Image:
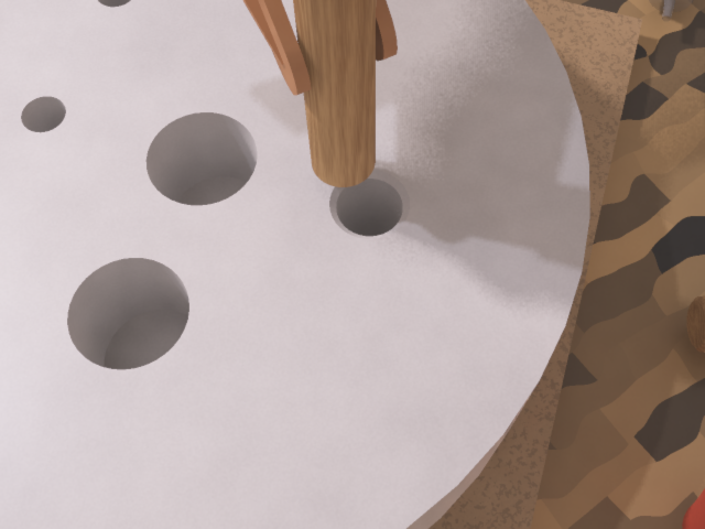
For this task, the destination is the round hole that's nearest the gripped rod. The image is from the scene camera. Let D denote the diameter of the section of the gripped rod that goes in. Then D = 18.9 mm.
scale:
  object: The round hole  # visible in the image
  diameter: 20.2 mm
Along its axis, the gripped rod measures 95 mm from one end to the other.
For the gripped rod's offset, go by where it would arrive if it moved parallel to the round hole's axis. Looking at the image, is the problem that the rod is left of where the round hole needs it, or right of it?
It's left of it.
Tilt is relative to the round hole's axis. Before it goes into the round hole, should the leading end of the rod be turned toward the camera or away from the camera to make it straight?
away
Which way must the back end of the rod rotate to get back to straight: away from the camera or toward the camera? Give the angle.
Toward the camera, 2.0°
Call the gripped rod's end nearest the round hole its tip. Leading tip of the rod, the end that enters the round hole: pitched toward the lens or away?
Toward the lens
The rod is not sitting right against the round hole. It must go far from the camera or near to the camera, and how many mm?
Near to the camera, by 8.5 mm.
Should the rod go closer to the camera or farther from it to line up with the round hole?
Closer
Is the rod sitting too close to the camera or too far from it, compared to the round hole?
Too far
